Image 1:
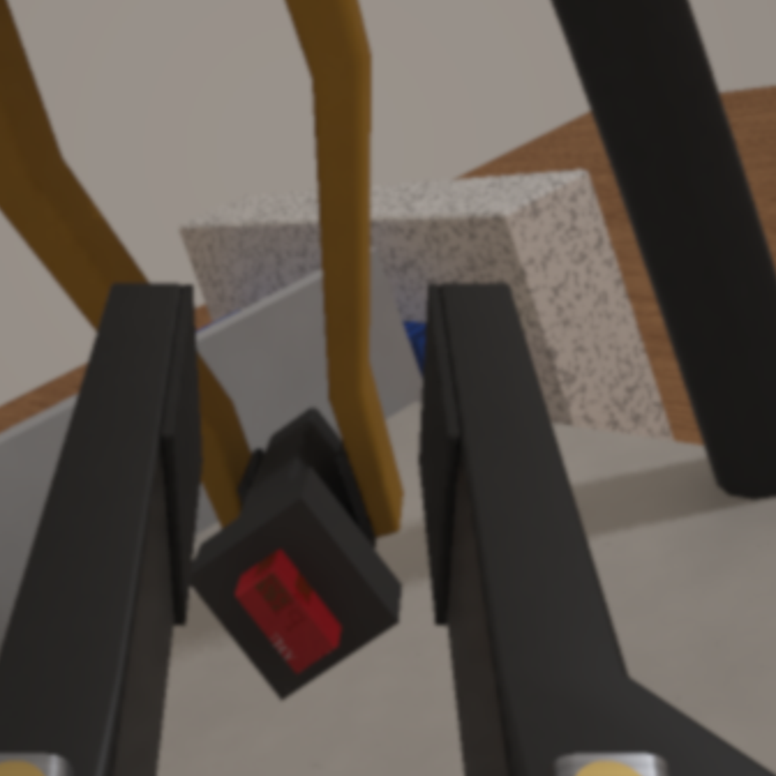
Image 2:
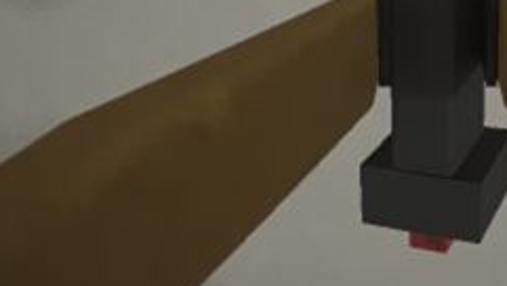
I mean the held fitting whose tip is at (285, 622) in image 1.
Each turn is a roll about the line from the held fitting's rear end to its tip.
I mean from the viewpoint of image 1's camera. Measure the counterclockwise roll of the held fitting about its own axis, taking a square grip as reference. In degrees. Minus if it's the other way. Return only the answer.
19
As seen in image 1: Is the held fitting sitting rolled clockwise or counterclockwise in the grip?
counterclockwise
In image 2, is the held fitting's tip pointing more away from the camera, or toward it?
away
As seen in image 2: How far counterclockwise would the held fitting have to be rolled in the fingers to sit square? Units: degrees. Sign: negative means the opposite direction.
19
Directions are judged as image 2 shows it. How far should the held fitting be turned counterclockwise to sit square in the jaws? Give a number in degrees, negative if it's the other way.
19
